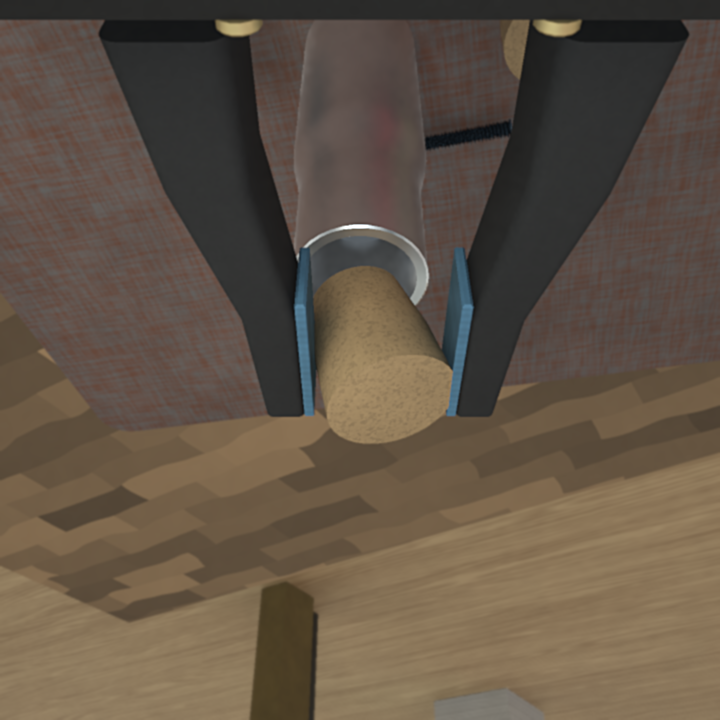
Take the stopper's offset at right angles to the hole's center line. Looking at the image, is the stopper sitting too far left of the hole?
Yes
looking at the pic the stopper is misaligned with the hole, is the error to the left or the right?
to the left
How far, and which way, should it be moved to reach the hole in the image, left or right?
0.8 mm right
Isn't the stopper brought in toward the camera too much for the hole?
No
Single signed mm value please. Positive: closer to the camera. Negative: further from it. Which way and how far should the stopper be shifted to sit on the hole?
1.0
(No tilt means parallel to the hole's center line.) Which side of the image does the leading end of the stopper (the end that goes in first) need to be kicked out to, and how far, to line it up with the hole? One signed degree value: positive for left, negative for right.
-14°
